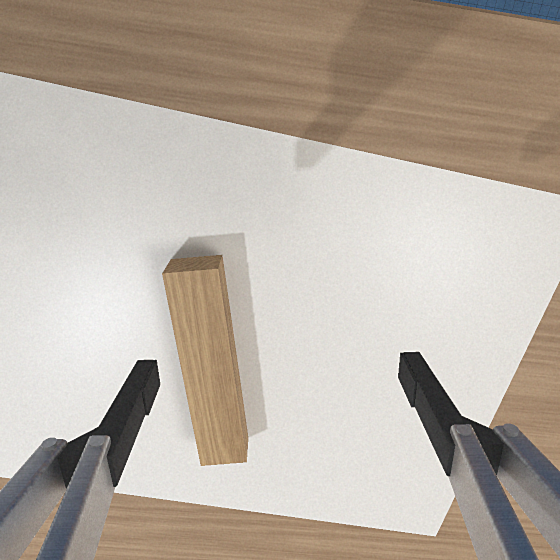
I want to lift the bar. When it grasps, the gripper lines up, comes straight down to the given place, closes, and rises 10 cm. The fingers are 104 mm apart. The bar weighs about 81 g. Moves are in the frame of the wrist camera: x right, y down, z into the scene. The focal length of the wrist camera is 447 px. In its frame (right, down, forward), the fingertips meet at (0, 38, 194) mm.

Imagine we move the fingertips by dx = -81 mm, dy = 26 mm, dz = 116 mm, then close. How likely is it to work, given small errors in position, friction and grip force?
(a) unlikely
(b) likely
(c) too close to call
c

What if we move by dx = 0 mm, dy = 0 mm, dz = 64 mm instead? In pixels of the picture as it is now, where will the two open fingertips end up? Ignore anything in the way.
(189, 348) and (369, 343)

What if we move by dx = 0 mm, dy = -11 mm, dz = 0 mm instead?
(158, 347) and (398, 340)
